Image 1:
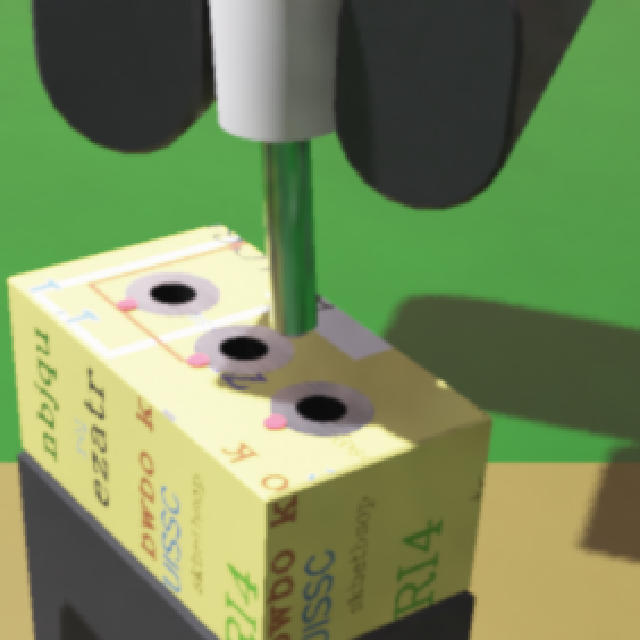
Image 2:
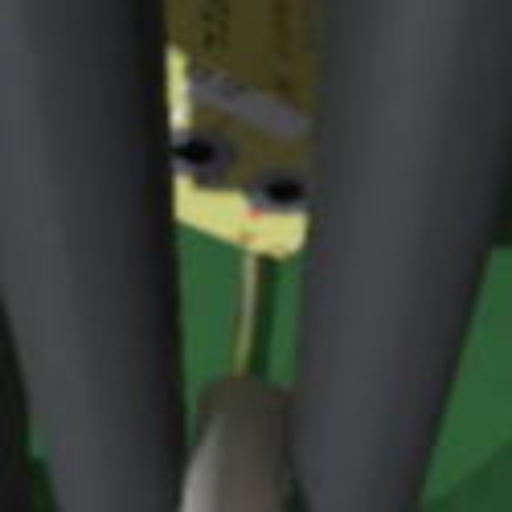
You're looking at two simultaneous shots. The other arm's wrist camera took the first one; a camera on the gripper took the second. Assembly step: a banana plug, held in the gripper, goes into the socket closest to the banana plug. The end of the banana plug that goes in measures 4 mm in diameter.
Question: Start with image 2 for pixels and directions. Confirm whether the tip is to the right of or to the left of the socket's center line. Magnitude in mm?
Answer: left, 2.4 mm

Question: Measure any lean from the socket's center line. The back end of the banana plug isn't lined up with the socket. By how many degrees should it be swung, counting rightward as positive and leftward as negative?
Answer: +5°

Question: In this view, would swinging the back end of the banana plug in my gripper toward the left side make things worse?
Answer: Yes

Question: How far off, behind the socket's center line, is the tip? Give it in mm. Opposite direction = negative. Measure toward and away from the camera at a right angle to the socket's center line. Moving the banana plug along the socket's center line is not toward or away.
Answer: 1.2

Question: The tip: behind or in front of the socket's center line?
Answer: behind
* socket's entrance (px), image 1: [321, 409]
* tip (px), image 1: [294, 330]
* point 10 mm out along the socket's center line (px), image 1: [327, 306]
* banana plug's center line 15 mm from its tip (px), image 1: [286, 156]
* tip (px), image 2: [262, 256]
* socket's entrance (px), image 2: [283, 192]
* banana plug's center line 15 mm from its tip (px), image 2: [249, 373]
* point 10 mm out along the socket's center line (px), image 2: [284, 266]
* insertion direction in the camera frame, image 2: [0.02, -0.94, 0.34]
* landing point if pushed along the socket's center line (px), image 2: [262, 198]
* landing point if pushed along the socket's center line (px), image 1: [291, 410]

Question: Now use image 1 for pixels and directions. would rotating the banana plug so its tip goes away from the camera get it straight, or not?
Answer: yes
